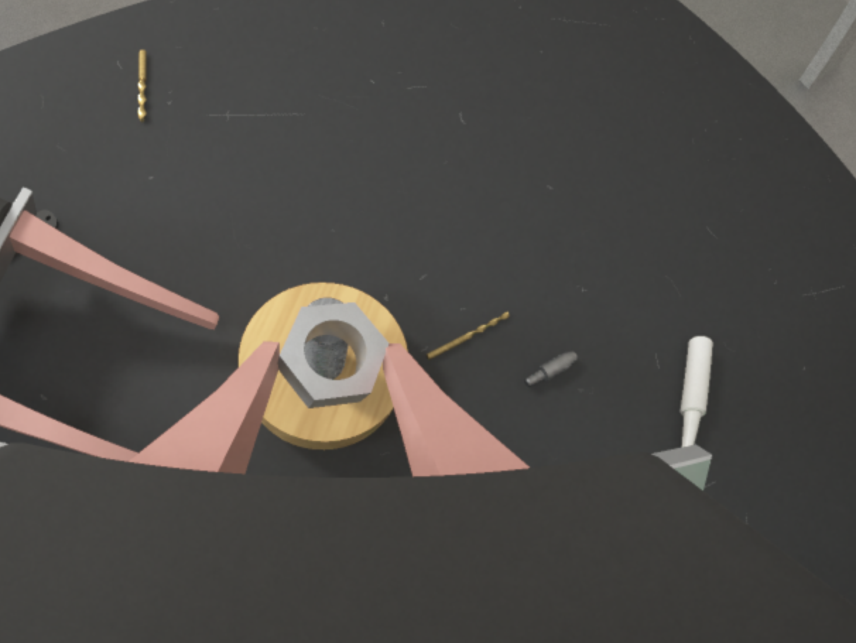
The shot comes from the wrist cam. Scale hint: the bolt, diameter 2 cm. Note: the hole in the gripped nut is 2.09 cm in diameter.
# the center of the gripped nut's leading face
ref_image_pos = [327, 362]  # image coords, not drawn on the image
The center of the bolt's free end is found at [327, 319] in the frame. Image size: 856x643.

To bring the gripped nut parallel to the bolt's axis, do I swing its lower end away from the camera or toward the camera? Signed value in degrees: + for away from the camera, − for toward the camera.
-3
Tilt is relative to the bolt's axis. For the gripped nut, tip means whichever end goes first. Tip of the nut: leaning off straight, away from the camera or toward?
Away
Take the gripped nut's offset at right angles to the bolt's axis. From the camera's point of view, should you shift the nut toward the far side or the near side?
The far side
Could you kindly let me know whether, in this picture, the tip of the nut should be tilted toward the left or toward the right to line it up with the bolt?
The tip should be tilted toward the right.
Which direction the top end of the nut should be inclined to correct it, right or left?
It should be inclined to the left.
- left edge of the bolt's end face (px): [303, 316]
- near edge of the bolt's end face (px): [325, 341]
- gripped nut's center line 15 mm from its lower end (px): [334, 351]
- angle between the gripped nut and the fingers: 32°
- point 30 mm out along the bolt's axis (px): [331, 283]
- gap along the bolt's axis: 2 mm
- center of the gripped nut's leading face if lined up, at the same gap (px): [327, 317]
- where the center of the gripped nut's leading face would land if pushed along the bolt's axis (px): [327, 364]
